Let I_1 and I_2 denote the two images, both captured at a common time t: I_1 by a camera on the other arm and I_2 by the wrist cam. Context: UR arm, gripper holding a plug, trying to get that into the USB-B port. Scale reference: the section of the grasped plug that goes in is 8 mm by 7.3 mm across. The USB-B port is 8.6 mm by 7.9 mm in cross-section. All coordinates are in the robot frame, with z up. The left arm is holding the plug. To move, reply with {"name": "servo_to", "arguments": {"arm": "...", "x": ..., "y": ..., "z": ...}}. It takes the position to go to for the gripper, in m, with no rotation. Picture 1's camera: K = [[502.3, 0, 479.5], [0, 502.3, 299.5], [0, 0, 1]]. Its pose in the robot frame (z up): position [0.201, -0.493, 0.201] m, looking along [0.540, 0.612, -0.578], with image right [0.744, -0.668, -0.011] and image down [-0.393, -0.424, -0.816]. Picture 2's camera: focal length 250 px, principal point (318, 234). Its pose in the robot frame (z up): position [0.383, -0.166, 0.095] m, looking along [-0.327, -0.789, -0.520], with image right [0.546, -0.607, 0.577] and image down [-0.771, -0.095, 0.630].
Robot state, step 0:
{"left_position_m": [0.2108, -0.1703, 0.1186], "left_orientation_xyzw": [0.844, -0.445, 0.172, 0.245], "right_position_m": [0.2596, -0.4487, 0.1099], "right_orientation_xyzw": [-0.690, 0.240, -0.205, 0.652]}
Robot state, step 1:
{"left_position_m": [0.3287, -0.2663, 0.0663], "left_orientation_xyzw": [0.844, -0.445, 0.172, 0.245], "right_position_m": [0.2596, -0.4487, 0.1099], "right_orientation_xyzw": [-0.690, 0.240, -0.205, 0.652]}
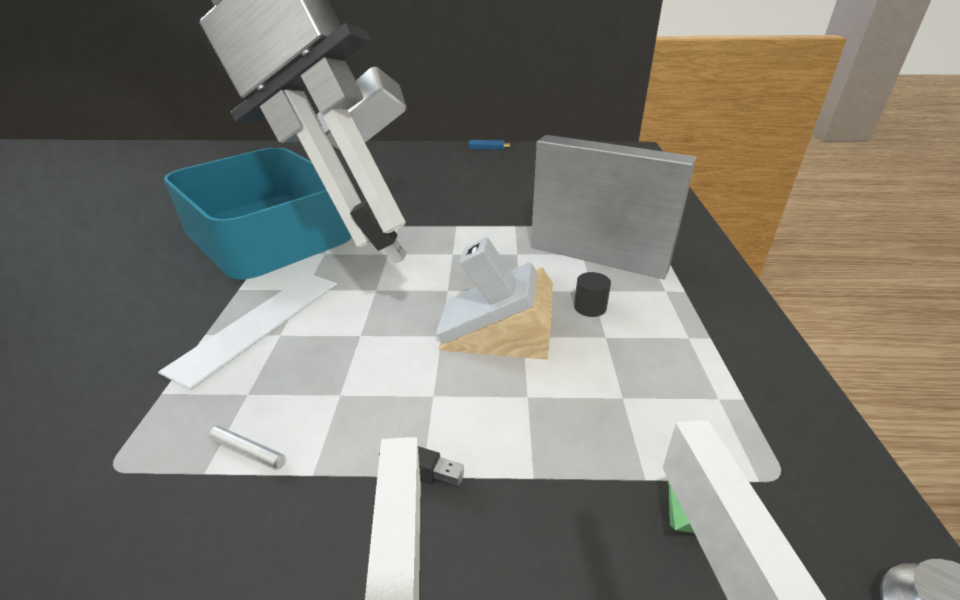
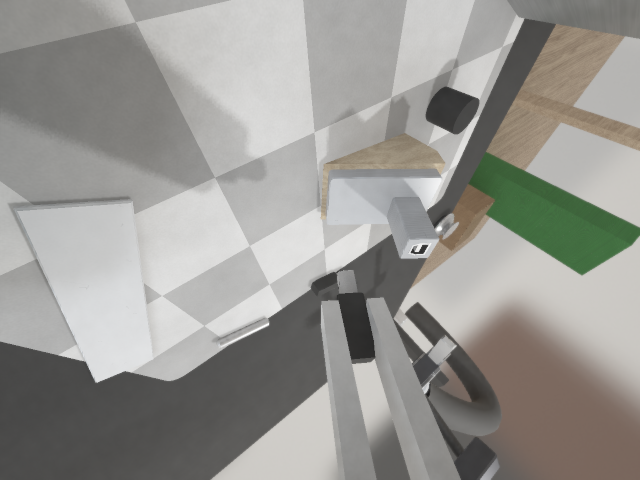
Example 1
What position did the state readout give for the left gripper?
[0.3287, -0.2663, 0.0663]
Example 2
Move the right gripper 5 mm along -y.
{"name": "servo_to", "arguments": {"arm": "right", "x": 0.2596, "y": -0.4537, "z": 0.1099}}
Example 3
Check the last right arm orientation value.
[-0.690, 0.240, -0.205, 0.652]
